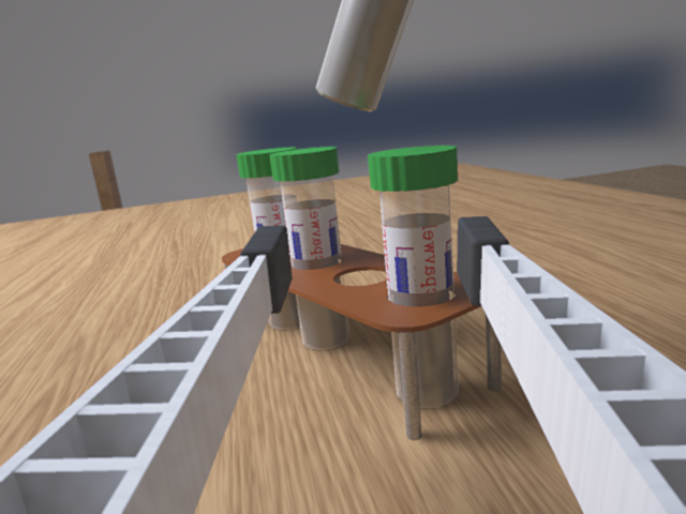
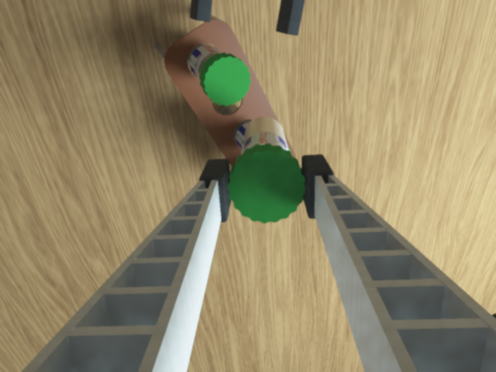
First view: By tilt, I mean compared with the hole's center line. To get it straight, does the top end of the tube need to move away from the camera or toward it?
Away
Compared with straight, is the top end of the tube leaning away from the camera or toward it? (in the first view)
Toward
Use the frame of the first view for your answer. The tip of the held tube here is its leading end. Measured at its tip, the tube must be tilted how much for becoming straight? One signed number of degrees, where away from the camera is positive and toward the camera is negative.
-9.9°
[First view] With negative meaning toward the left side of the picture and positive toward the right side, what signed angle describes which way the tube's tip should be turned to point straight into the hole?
+24.4°
